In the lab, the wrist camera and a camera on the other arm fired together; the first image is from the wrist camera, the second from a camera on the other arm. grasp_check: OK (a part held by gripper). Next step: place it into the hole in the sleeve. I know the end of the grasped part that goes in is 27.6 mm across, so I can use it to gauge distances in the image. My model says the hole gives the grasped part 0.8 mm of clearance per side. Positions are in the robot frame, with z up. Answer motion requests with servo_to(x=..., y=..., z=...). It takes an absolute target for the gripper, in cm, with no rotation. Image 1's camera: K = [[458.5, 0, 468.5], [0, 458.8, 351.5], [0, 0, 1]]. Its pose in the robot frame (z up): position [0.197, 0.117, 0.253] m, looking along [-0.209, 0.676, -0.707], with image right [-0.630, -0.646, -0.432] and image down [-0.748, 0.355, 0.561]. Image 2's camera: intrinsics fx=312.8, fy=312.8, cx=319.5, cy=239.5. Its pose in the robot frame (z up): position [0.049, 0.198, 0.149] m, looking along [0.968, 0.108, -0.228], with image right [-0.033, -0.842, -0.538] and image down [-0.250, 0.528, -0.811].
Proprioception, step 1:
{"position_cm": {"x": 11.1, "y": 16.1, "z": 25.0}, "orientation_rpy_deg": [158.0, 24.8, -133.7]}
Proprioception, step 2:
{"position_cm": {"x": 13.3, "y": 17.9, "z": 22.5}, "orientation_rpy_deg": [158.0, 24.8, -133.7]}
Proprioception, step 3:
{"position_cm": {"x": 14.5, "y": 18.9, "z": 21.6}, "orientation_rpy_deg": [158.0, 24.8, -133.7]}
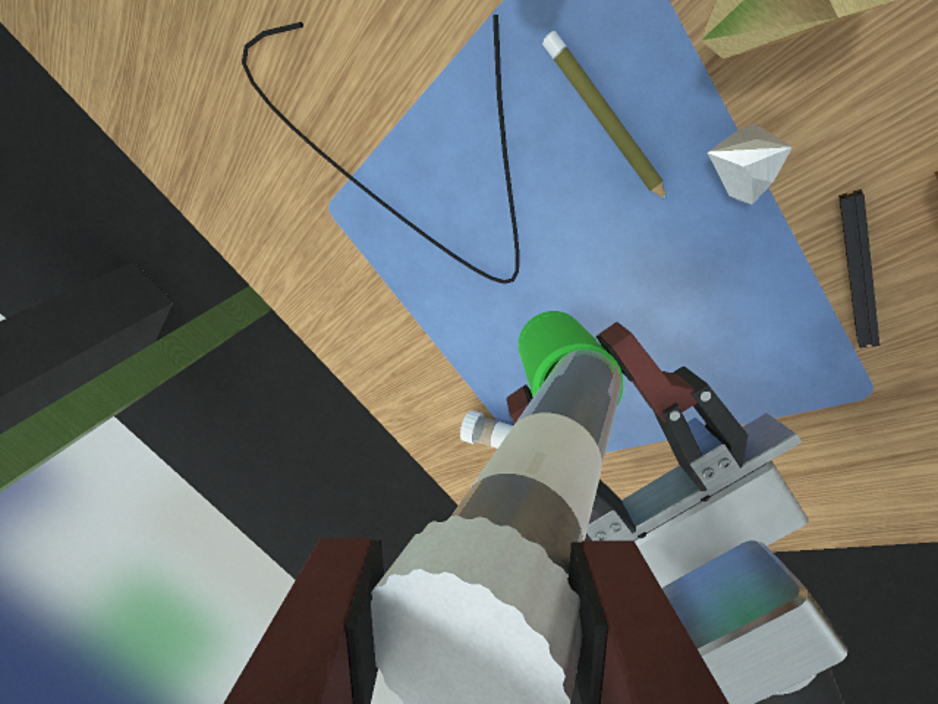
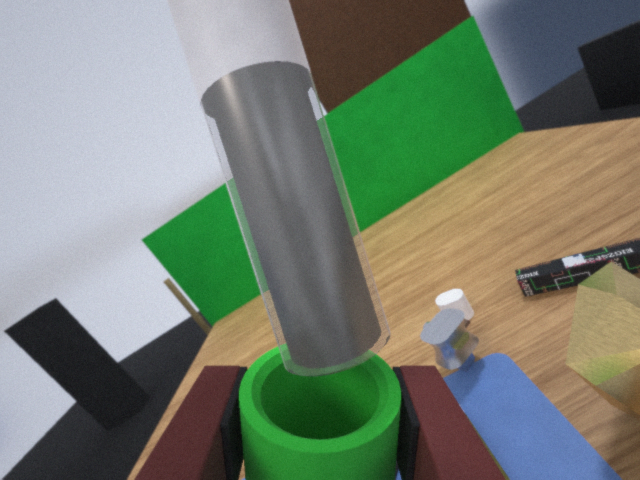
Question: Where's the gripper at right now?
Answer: {"x": 14.5, "y": 18.9, "z": 21.6}
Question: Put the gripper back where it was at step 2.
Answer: servo_to(x=13.3, y=17.9, z=22.5)
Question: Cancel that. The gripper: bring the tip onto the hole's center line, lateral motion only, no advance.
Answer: servo_to(x=14.2, y=19.3, z=21.8)
